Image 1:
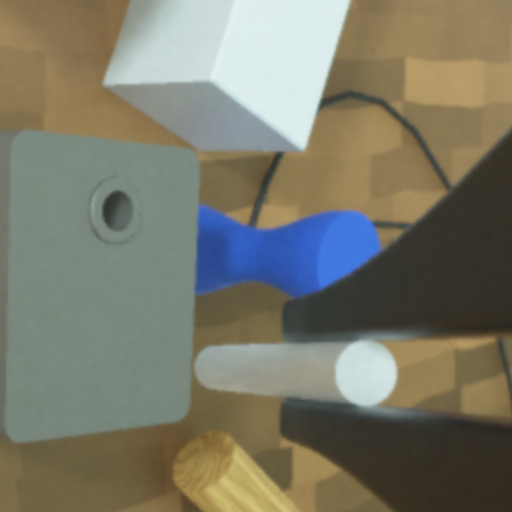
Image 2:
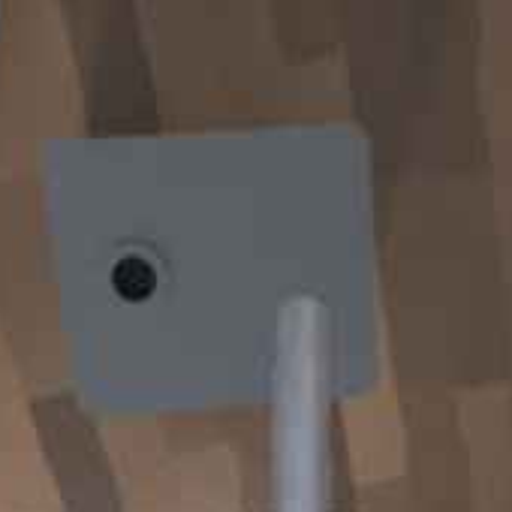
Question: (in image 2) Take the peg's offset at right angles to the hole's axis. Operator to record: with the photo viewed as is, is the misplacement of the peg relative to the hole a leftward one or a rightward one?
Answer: Rightward
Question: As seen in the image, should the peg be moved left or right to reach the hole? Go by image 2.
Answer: Left
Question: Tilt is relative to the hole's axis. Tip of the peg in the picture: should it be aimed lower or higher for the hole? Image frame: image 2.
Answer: lower
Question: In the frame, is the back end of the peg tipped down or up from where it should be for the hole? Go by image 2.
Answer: down
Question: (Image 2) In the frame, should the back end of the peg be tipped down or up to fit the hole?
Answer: up
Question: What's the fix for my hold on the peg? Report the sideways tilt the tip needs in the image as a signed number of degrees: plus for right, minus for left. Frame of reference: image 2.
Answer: -6°
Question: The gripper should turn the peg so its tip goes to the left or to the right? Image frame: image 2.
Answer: So the tip goes to the left.
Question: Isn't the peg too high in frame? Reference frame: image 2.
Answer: No
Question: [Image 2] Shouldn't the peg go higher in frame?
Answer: Yes
